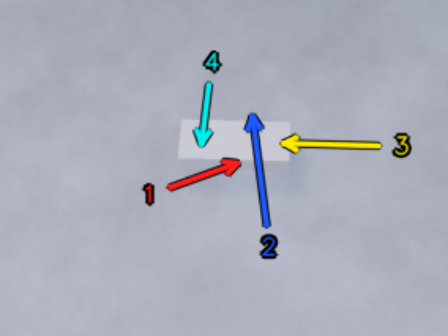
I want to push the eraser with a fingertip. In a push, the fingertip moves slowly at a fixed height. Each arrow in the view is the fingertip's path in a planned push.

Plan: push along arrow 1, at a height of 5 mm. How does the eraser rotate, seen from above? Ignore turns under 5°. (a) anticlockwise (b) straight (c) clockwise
b
